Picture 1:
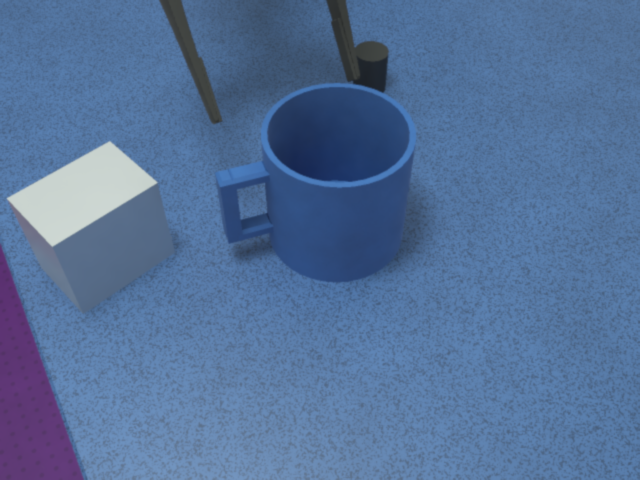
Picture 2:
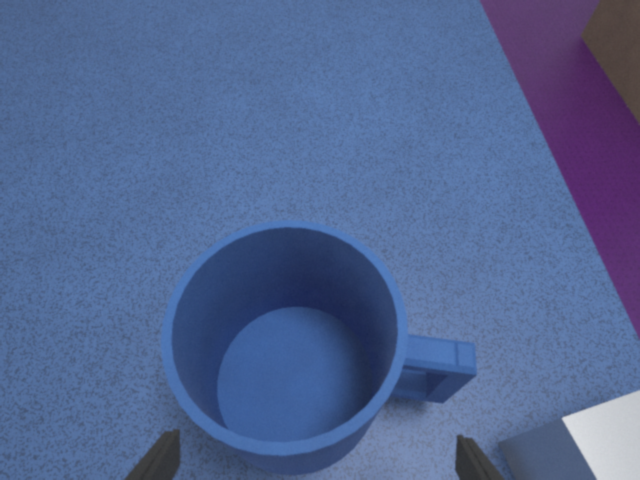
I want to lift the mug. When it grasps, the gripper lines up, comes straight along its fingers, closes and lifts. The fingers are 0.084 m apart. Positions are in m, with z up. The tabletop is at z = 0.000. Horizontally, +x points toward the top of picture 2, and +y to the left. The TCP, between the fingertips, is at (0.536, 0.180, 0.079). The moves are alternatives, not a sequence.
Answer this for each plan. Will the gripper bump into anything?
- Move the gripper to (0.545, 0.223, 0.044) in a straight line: Yes
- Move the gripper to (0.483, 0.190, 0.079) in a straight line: No
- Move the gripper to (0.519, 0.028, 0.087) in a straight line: Yes
